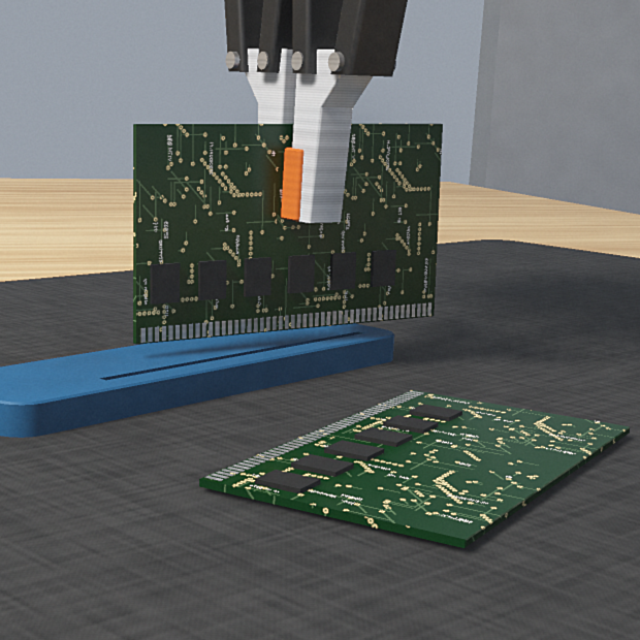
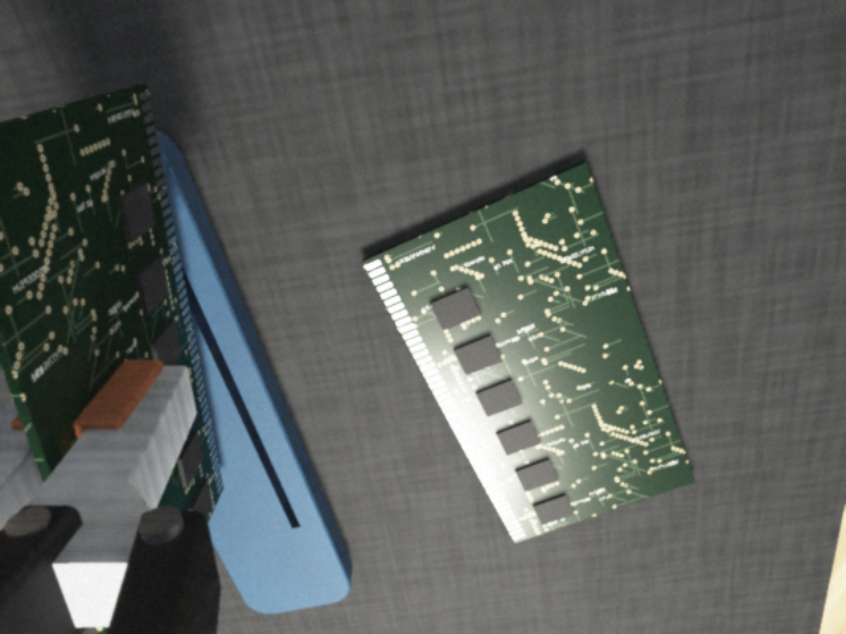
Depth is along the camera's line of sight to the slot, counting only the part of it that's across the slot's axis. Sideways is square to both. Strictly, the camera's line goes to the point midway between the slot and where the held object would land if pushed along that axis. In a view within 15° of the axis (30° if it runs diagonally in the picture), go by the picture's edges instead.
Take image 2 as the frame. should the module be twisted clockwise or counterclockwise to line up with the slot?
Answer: counterclockwise
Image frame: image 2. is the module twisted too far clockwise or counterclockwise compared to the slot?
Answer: clockwise
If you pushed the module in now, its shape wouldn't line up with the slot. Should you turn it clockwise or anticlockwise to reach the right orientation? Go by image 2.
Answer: Turn it anticlockwise.
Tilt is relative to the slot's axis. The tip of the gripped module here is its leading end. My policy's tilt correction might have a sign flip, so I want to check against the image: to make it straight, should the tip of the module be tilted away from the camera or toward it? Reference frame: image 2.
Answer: The tip should be tilted away from the camera.
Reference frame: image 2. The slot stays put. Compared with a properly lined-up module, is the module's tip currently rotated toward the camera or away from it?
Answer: The tip is rotated 2° toward the camera.
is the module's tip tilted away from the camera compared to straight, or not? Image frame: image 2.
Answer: no
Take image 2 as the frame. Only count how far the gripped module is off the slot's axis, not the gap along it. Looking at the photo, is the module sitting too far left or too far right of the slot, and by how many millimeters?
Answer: Too far left, 15 mm
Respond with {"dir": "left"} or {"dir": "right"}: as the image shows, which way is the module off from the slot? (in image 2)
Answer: {"dir": "left"}
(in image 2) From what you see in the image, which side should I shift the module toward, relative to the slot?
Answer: The right
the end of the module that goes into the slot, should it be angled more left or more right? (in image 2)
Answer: left
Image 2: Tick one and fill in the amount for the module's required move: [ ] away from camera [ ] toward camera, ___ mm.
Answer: Away from camera, 13 mm
